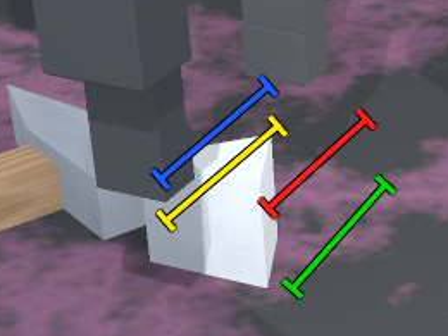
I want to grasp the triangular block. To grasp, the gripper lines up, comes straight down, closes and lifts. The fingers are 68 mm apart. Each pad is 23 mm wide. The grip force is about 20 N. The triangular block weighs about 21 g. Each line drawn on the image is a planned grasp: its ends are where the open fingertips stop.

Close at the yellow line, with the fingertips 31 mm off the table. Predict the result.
It's held firmly, and lifts cleanly.
